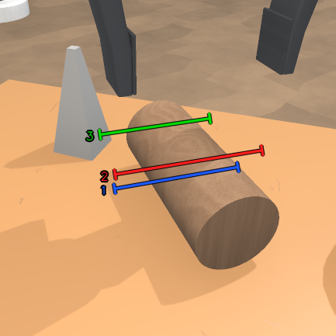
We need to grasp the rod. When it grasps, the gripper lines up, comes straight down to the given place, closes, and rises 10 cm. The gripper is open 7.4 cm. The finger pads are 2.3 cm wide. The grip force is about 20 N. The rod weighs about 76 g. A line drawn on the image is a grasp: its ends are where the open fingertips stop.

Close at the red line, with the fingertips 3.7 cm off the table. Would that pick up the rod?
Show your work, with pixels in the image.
Open fingertips: (115, 174) and (262, 150)
Way in: clear.
The fingers overlap it by 0.4 cm from their tips.
They meet a corner or a slope.
That's too steep for friction to hold.
Answer: No.
